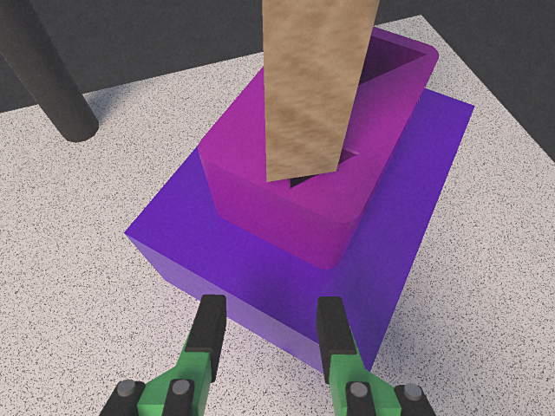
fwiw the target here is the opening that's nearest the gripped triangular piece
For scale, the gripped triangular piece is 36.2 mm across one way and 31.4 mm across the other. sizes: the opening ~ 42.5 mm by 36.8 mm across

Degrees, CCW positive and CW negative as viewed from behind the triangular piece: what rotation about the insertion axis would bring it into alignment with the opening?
20°
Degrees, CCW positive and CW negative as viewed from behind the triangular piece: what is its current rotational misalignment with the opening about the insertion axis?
-20°
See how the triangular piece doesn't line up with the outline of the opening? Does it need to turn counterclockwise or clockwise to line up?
counterclockwise
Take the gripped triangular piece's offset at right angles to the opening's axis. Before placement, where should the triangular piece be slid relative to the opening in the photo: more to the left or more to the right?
It should be slid more to the right.
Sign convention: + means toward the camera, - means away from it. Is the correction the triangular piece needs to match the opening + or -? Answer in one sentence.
The correction is -.
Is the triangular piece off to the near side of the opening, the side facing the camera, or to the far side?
near
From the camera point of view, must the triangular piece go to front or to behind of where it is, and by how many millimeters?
To behind, 9.0 mm
